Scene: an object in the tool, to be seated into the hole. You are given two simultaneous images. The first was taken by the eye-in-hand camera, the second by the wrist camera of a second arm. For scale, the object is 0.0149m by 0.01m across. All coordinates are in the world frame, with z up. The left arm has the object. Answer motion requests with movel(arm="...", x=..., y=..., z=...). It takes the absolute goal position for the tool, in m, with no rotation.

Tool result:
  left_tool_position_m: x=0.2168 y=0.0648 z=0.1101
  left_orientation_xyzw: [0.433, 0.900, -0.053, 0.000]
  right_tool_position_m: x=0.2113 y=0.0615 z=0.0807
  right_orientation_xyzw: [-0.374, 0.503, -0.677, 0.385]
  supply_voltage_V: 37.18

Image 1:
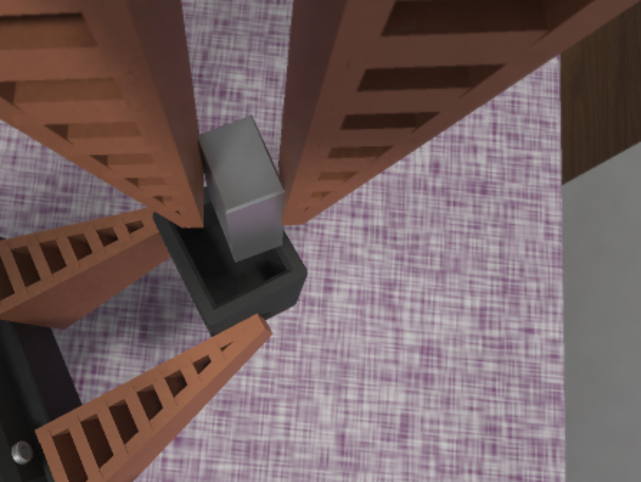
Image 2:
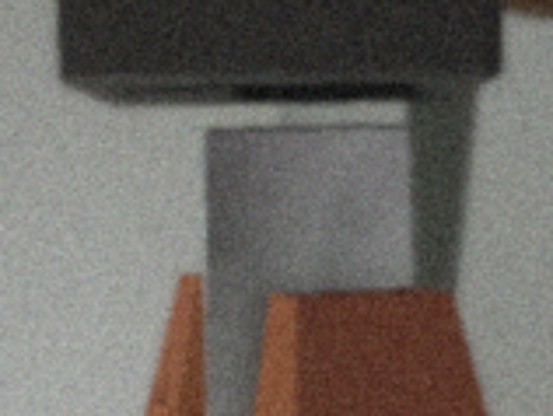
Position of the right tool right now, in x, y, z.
x=0.2113 y=0.0615 z=0.0807
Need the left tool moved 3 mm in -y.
movel(arm="left", x=0.2168, y=0.0618, z=0.1101)
